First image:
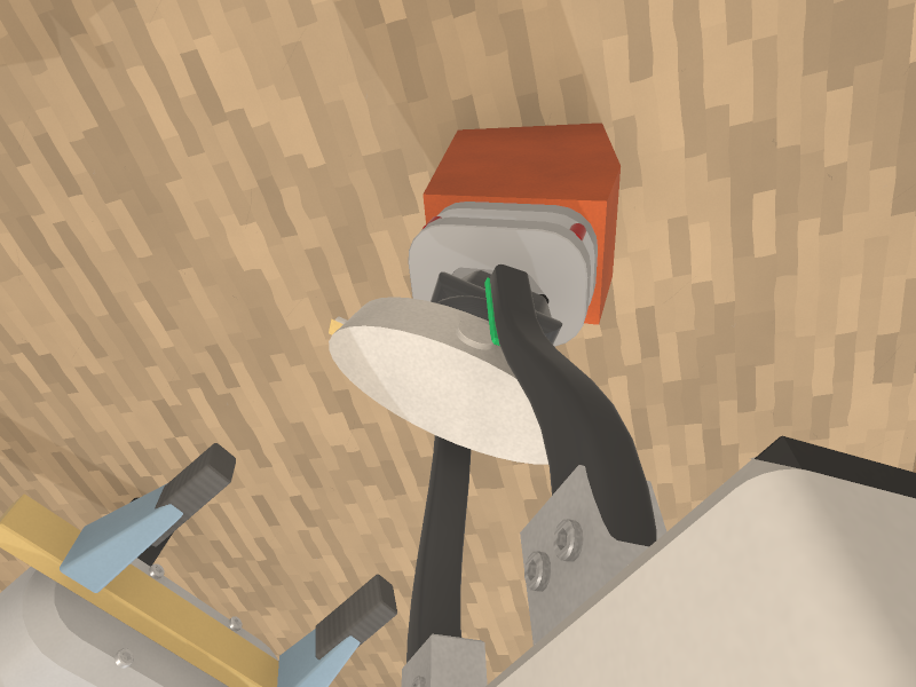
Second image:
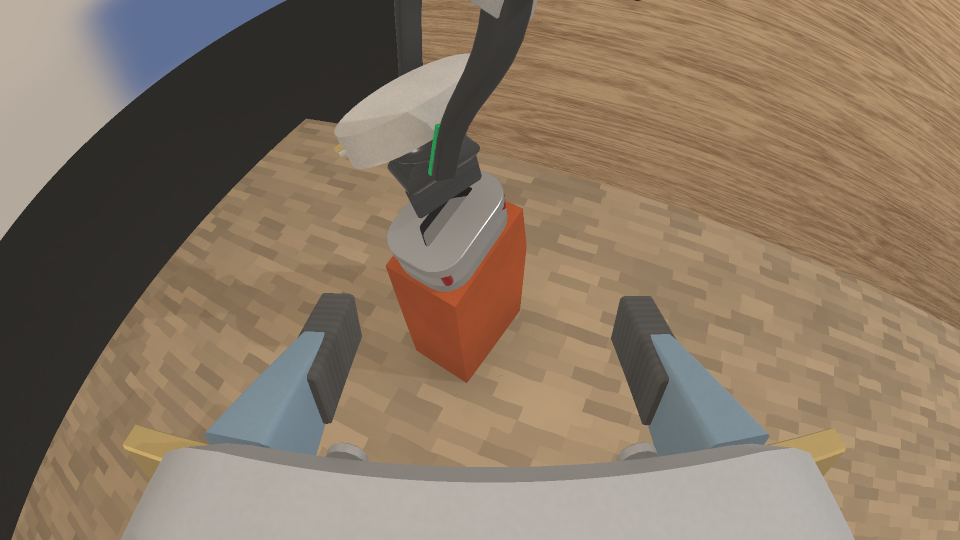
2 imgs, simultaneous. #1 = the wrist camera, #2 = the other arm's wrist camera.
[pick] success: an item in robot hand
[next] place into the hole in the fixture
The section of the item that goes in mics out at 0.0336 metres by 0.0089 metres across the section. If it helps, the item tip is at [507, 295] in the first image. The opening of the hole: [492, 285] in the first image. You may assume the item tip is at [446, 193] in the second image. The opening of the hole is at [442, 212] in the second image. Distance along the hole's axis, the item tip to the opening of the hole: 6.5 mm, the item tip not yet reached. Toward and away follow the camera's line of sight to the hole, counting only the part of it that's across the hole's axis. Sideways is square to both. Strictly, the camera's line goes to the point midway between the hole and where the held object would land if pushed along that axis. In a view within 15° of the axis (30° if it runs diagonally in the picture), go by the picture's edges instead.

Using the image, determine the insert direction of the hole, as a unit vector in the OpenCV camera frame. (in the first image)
[0.33, -0.52, 0.79]
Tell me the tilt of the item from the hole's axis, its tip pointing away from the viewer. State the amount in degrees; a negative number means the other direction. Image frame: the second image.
-5
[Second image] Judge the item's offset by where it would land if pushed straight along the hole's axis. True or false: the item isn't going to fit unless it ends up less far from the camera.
True
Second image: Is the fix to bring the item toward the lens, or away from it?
Toward the lens, 4.2 mm.
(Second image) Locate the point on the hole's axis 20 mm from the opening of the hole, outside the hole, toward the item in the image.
[431, 185]
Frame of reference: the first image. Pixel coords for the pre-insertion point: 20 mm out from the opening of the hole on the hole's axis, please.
[472, 316]
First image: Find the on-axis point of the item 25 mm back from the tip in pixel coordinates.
[486, 332]
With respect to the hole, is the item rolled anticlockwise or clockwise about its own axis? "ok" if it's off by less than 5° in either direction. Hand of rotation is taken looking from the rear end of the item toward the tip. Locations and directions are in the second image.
Clockwise
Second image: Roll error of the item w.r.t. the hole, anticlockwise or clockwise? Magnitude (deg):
21° clockwise
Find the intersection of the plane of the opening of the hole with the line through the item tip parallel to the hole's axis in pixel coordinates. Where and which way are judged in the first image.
[512, 285]
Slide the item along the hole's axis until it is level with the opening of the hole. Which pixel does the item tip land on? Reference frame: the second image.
[449, 201]
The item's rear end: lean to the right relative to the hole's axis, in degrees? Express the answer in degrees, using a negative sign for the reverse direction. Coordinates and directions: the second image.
0
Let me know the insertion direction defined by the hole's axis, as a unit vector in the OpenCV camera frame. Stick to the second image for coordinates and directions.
[0.15, 0.43, 0.89]
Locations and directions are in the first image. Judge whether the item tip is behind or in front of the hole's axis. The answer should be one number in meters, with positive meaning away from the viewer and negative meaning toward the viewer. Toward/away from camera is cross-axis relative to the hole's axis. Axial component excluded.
-0.0035
